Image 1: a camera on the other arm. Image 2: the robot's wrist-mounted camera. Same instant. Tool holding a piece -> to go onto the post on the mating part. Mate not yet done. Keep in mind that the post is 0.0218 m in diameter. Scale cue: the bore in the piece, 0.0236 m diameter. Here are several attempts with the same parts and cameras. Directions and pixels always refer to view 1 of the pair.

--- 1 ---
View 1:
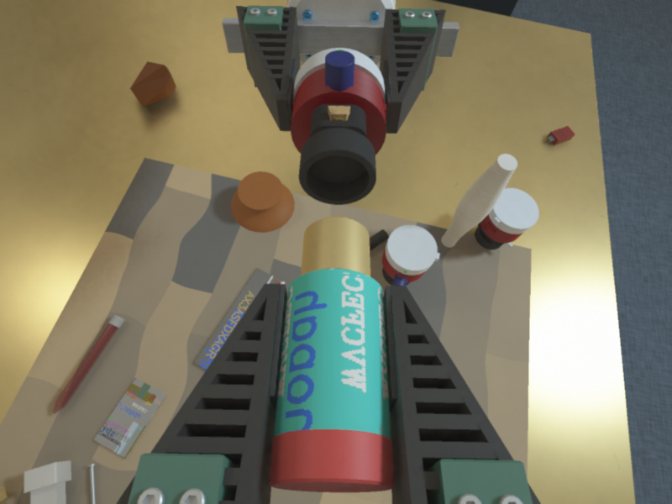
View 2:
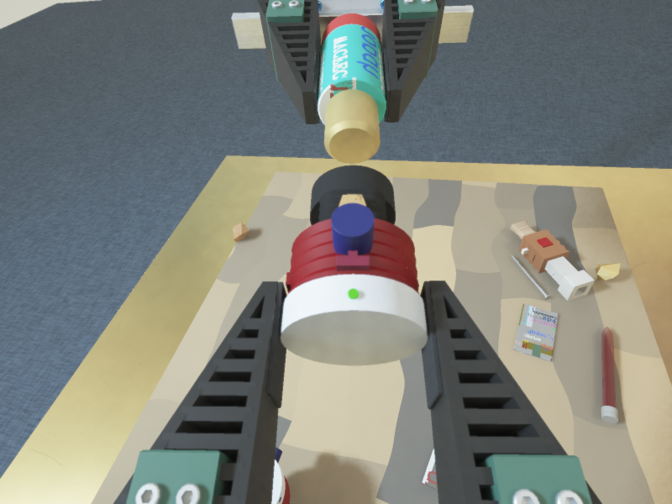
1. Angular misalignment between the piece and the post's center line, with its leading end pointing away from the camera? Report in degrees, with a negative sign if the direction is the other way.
0
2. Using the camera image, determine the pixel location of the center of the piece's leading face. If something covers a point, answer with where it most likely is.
(337, 179)
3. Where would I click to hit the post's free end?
(336, 233)
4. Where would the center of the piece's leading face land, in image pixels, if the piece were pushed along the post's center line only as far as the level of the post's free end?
(336, 233)

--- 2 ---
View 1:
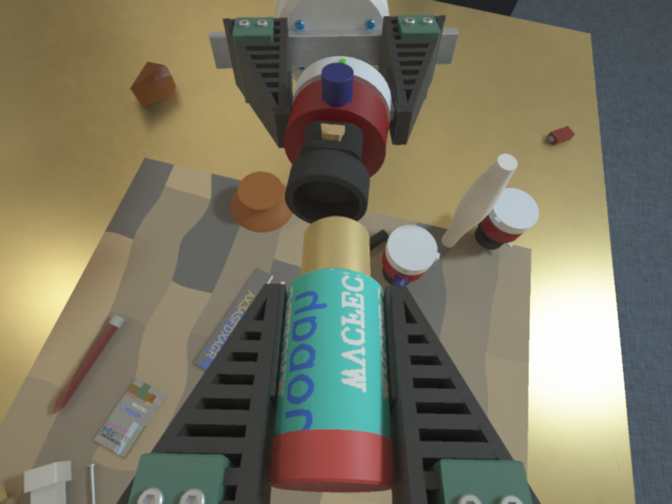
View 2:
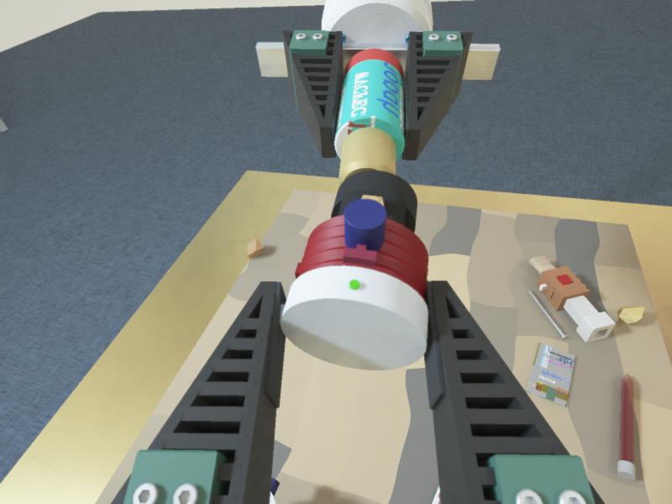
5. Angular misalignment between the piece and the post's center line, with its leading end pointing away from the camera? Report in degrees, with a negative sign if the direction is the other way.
3
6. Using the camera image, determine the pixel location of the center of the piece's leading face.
(325, 203)
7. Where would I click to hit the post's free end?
(336, 233)
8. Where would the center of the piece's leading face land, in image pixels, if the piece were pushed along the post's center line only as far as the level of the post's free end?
(324, 228)

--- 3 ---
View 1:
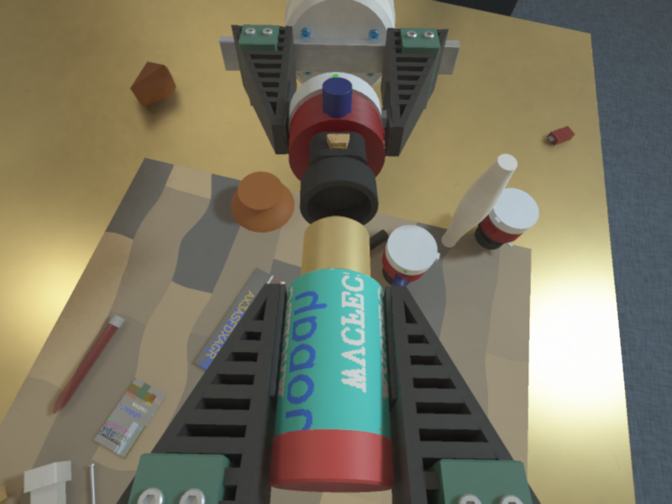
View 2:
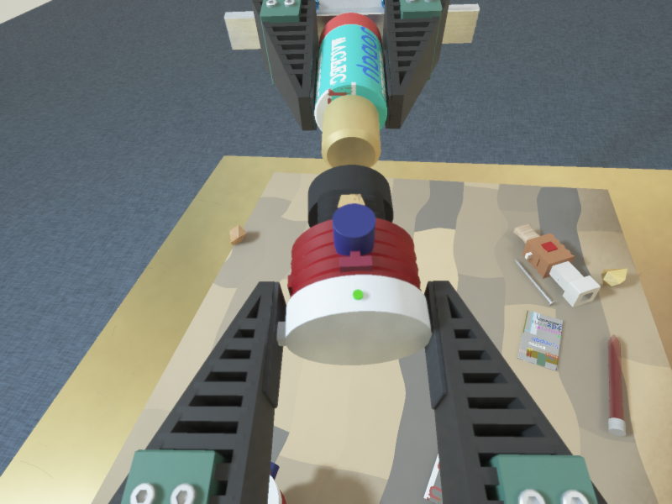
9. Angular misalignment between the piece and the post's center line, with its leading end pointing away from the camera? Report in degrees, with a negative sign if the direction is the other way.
0
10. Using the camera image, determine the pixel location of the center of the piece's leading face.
(339, 208)
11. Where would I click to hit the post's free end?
(336, 233)
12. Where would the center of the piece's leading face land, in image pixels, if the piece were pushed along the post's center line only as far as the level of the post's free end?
(338, 240)

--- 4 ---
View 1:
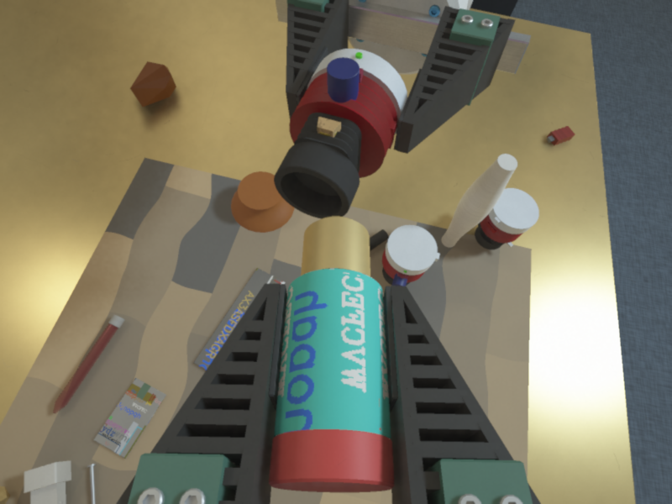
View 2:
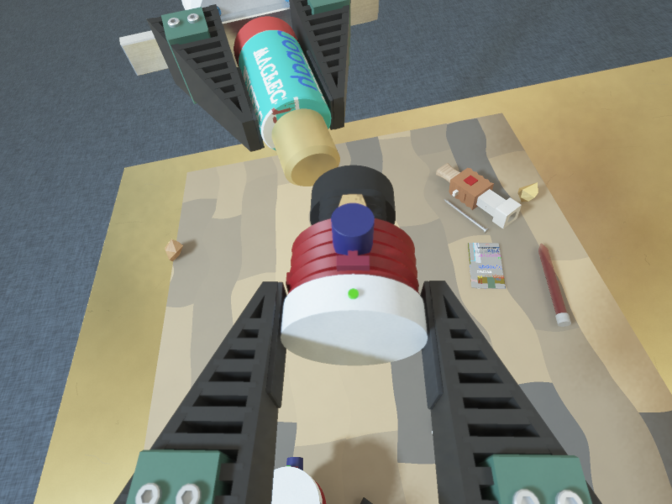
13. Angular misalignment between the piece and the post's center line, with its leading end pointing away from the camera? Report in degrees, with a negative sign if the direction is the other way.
8
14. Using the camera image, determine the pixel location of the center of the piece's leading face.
(310, 195)
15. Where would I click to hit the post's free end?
(336, 233)
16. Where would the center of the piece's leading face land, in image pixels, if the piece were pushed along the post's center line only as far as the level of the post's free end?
(308, 230)

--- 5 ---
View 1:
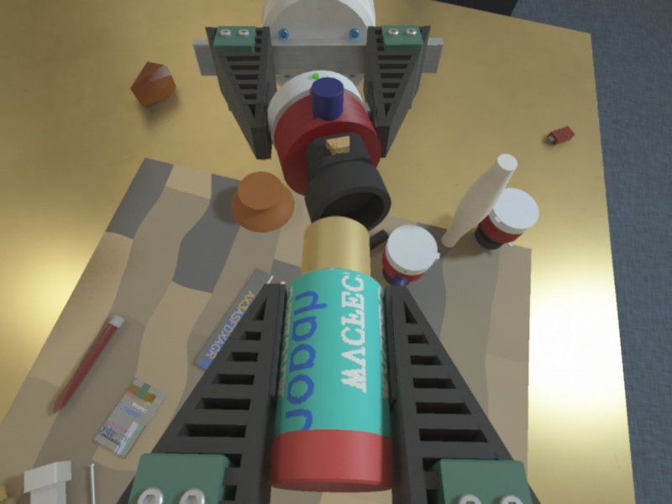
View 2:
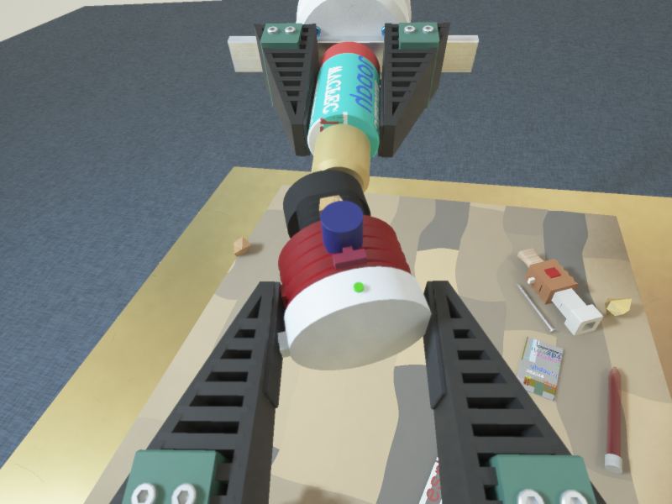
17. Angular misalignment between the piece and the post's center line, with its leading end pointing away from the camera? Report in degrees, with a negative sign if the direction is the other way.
2
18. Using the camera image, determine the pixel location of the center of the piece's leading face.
(352, 215)
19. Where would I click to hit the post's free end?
(336, 233)
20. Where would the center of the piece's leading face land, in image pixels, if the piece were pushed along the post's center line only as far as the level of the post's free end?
(352, 233)
